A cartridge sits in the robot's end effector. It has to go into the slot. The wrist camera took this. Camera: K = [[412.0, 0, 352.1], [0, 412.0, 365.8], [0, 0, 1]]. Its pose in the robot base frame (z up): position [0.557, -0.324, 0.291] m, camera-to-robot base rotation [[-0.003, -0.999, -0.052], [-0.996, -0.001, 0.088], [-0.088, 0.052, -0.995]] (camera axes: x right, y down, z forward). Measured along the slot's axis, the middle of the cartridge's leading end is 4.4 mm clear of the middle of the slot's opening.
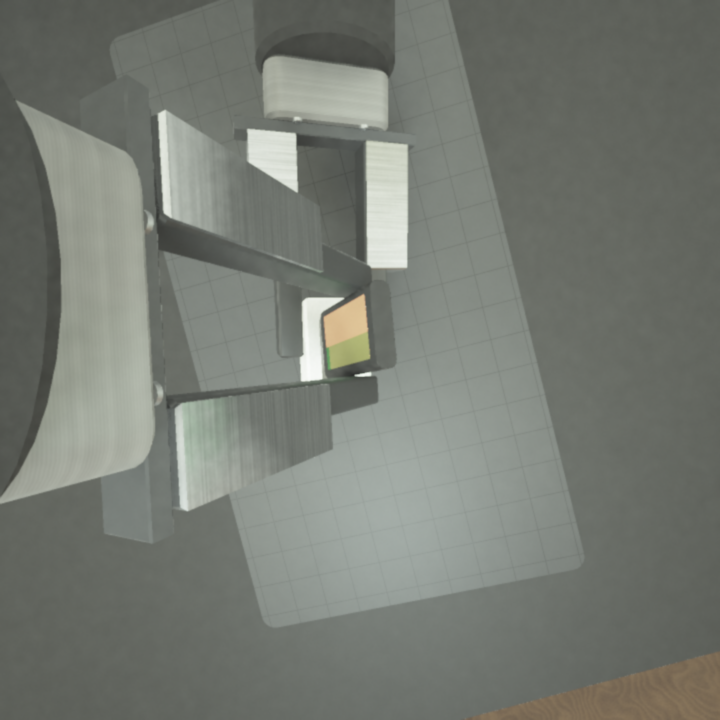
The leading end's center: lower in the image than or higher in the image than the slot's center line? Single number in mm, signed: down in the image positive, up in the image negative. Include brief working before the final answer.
Leading end at [330, 344], slot at [330, 349]
Gap along the axis ≈ 4.4 mm
Pushed straight in, it lands at [329, 345]
Its miss has a component of 4.3 px up in the image
Scale that way ≈ 1.92 px/mm
Offset = 4.3 / 1.92 = 2.2 mm
=> -2.2

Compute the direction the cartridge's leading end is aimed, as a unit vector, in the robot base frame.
[-0.16, 0.52, -0.84]

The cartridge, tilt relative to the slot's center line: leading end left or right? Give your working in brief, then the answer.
Leading end at [330, 344]
50 mm back along its center line: [380, 324]
If it were straight, that would be at [358, 336]
The difference has a component of 23.1 px right
At about 2.39 px/mm, that's 23.1 / 2.39 = 9.7 mm
Its back end leans asin(9.7 / 50) = 11° that way, so its leading end points left
=> left

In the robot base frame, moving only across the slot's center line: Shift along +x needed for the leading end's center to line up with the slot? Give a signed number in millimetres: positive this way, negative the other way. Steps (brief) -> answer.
Move right ≈ 0.6 mm, along [-0.02, -0.94, -0.35]
Move down in the image ≈ 2.3 mm, along [-1.00, 0.00, 0.06]
x: 0.6 × -0.02 + 2.3 × -1.0 = -2.3 mm
=> -2.3

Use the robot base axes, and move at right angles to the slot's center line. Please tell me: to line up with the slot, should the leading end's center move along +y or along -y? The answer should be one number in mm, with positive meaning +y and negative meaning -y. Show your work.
Move right ≈ 0.6 mm, along [-0.02, -0.94, -0.35]
Move down in the image ≈ 2.3 mm, along [-1.00, 0.00, 0.06]
y: 0.6 × -0.94 + 2.3 × 0.0 = -0.6 mm
=> -0.6

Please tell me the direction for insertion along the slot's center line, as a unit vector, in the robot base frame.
[-0.06, 0.35, -0.93]

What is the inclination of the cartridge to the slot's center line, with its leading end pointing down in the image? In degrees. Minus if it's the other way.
6

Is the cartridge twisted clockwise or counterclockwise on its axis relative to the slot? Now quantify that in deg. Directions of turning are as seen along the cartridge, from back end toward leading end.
0 deg

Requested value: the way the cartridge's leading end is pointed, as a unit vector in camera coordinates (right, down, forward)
[-0.45, 0.11, 0.89]

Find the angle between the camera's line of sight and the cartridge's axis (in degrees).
26

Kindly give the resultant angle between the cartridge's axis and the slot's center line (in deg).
13
